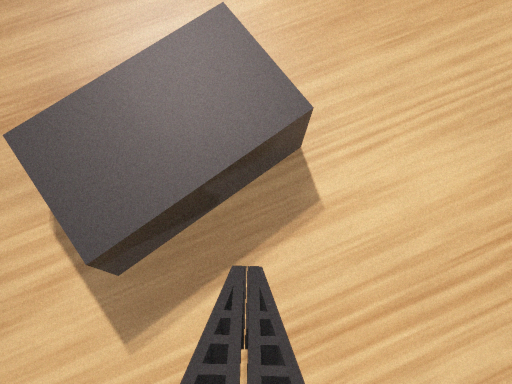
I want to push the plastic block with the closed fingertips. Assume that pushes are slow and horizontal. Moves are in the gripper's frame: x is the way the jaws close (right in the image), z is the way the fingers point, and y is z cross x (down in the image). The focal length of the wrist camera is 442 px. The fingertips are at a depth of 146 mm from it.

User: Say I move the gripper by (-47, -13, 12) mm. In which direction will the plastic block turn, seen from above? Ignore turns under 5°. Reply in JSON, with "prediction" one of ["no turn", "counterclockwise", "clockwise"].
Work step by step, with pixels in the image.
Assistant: The push goes from (246, 275) to (110, 219).
In the image, it goes mostly left.
The center of mass is at (169, 141). Projected to the push's height, it's at (164, 129).
The push's line passes below the center of mass.
Pushing left, below the center of mass, turns it clockwise.
Answer: {"prediction": "clockwise"}
